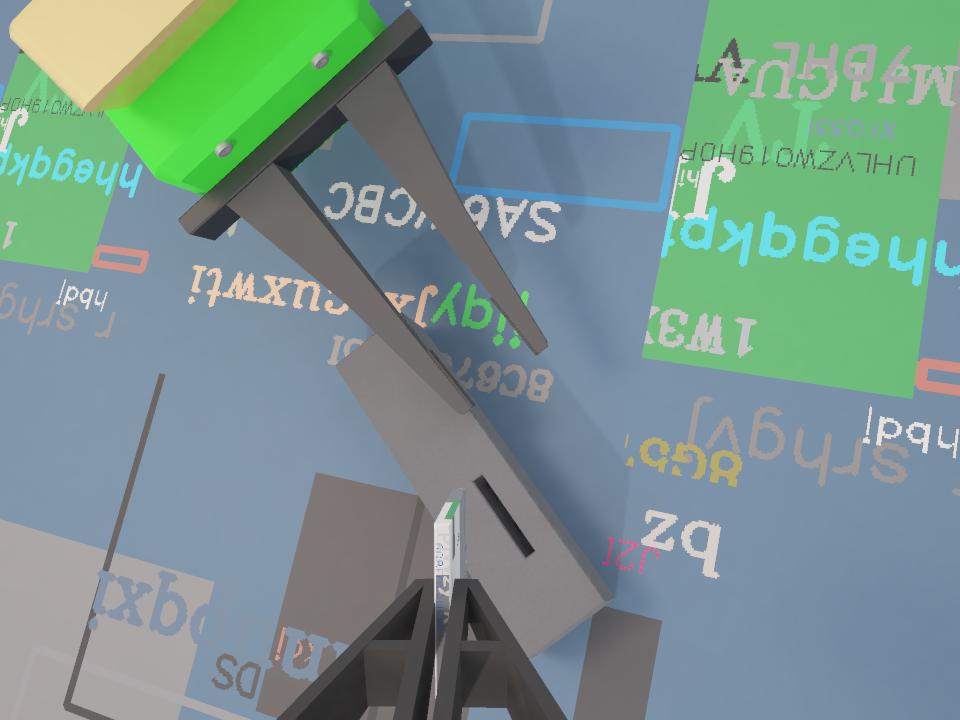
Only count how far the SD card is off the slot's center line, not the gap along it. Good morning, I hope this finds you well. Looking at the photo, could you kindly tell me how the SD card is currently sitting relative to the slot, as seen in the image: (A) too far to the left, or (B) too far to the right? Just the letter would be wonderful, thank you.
B

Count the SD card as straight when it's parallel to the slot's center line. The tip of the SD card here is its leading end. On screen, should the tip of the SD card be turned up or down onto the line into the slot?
down

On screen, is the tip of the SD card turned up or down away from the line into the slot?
up

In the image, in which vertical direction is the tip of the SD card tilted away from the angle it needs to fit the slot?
Up

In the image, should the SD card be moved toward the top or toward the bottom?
Top

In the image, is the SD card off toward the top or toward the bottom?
Bottom

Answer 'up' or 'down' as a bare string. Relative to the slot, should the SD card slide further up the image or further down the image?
up

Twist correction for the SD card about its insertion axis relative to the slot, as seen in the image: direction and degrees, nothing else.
counterclockwise 37°

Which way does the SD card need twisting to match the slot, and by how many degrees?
Counterclockwise, 37°

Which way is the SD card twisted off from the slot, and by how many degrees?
Clockwise, 37°

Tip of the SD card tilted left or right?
Left
